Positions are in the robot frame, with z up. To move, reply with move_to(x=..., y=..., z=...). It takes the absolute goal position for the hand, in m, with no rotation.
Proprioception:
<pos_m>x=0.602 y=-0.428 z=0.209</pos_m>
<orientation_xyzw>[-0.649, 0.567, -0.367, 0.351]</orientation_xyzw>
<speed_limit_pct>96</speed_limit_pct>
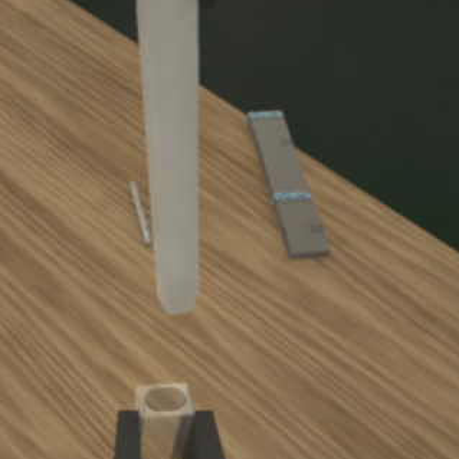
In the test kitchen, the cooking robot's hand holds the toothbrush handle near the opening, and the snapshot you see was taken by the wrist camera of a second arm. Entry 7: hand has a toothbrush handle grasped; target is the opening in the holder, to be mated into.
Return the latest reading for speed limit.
96%
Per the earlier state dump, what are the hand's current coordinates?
x=0.602 y=-0.428 z=0.209
